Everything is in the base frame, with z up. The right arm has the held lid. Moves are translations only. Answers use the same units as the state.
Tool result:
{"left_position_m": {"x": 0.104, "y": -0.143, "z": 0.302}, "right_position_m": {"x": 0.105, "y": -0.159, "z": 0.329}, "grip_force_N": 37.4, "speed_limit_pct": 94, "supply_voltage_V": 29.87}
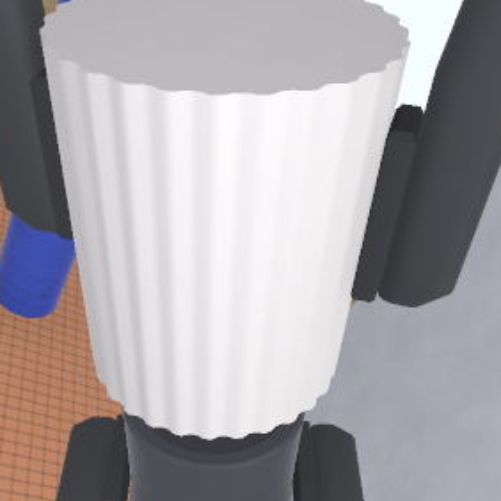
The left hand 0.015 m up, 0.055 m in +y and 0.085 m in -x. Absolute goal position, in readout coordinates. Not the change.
{"x": 0.019, "y": -0.088, "z": 0.317}
